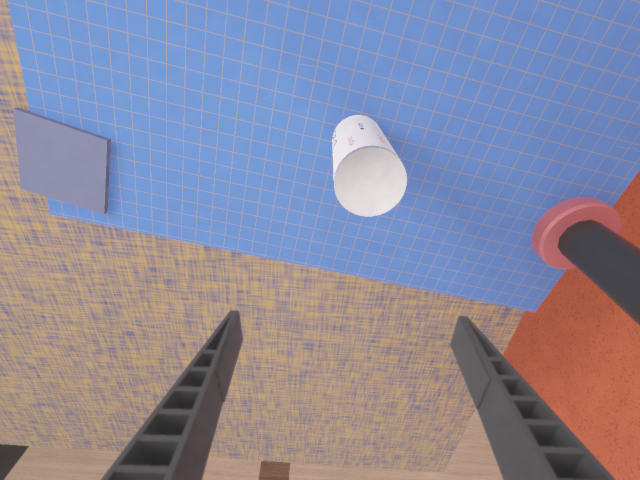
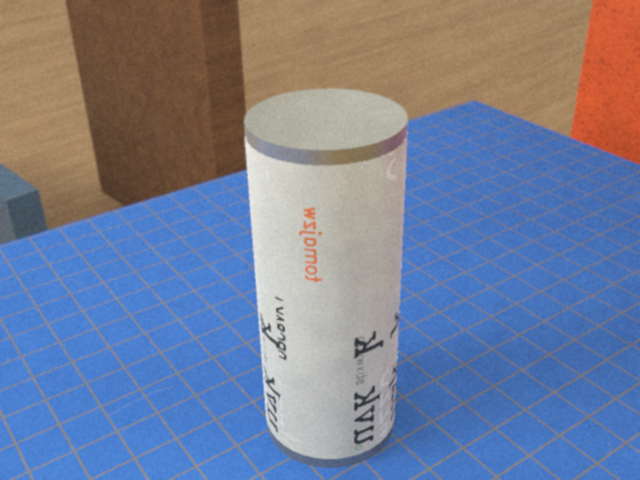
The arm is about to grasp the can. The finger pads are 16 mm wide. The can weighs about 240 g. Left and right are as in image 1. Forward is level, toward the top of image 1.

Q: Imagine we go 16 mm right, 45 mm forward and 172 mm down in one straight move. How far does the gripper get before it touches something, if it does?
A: All the way
